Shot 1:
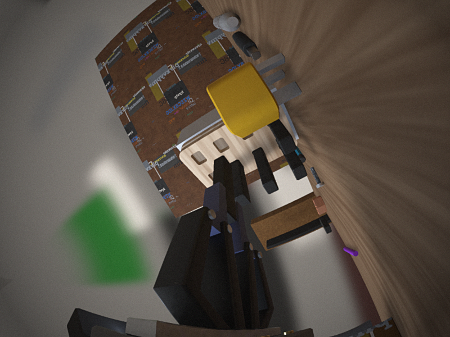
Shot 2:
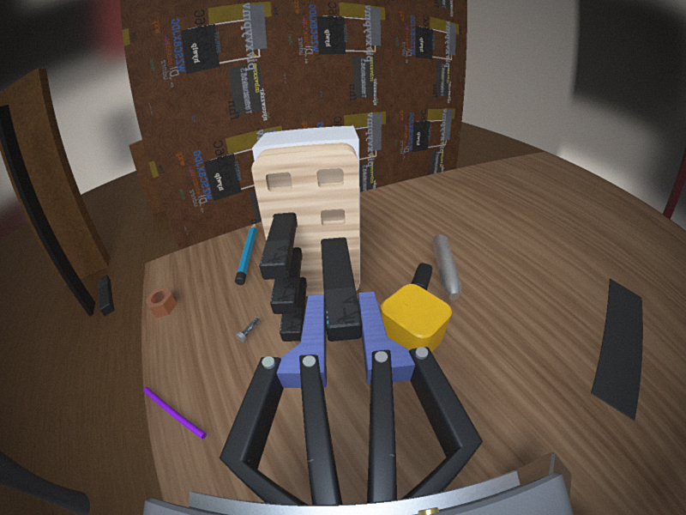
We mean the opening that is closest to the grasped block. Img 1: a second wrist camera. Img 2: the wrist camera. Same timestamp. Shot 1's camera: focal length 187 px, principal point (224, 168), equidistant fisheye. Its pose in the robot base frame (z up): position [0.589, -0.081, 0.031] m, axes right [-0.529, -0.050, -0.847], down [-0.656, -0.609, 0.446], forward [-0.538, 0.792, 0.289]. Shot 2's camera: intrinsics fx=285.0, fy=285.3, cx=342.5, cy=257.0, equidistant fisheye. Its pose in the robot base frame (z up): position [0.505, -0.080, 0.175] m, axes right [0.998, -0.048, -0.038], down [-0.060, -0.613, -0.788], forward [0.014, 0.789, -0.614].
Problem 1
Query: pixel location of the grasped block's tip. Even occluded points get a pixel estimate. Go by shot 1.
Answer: (222, 162)
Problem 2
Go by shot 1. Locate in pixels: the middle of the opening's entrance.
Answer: (221, 145)
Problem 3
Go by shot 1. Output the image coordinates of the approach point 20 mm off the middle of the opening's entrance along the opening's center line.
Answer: (222, 156)
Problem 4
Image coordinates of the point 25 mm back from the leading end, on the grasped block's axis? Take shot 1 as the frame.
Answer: (223, 180)
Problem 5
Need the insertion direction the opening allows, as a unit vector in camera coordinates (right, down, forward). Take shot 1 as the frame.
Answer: [-0.05, -0.61, 0.79]
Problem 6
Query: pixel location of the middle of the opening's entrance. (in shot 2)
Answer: (332, 217)
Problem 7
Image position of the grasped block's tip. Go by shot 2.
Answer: (333, 245)
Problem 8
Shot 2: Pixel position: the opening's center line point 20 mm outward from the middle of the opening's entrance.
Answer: (333, 233)
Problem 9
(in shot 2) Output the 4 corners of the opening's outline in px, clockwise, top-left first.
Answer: (320, 210), (344, 208), (345, 224), (321, 226)
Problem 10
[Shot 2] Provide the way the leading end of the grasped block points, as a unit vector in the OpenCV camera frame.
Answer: [-0.09, -0.61, 0.79]
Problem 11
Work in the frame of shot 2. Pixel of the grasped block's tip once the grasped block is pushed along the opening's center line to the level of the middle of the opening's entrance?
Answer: (332, 218)
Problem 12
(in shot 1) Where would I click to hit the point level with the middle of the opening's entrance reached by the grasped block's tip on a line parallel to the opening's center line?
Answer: (221, 145)
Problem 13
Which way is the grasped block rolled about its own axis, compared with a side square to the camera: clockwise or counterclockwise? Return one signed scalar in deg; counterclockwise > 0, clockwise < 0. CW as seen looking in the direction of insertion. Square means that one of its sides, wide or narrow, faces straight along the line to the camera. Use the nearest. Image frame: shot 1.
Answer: 31
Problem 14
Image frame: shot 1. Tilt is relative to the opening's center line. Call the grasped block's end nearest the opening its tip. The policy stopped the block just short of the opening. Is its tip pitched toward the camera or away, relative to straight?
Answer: Its tip is pitched away from the camera.
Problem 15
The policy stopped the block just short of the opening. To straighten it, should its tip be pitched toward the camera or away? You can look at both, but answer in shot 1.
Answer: Its tip should be pitched toward the camera.
